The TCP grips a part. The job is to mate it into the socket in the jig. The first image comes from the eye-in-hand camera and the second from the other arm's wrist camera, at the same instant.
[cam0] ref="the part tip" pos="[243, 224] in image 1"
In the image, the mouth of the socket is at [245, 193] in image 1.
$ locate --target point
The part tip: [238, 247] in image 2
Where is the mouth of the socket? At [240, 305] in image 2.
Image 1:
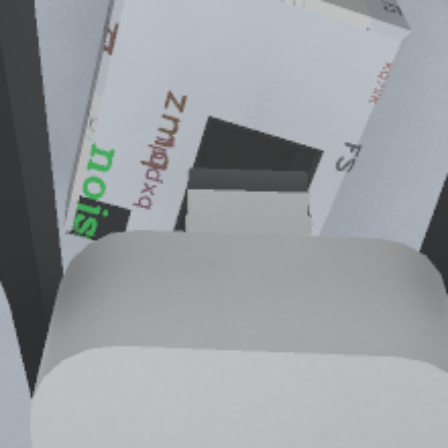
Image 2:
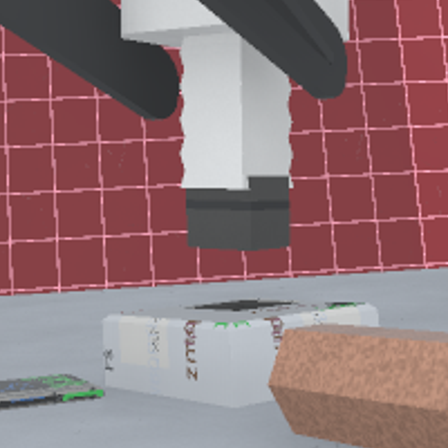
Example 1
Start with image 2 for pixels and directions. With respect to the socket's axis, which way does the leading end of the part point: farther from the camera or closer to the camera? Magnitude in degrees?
2° farther

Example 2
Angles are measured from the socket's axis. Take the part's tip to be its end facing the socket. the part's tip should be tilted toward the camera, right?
yes

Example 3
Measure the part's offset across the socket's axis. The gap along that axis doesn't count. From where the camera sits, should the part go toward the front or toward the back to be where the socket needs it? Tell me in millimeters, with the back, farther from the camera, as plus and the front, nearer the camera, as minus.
+2 mm

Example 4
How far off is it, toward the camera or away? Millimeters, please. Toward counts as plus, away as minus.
+2 mm

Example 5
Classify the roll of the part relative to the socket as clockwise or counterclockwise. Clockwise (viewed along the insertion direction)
counterclockwise

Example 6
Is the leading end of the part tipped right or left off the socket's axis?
left

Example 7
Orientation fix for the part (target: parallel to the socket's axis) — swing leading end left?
no
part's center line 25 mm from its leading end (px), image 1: [242, 303]
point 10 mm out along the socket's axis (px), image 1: [249, 220]
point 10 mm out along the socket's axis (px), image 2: [237, 264]
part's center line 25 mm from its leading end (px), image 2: [237, 147]
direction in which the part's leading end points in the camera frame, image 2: [0.00, 0.99, -0.16]
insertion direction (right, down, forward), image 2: [0.06, 0.98, -0.20]
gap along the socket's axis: 14 mm
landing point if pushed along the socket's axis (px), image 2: [243, 305]
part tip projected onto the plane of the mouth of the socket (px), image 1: [237, 186]

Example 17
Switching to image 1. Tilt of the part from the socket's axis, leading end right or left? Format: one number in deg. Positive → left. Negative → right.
-4

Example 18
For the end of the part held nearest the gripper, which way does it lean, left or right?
left
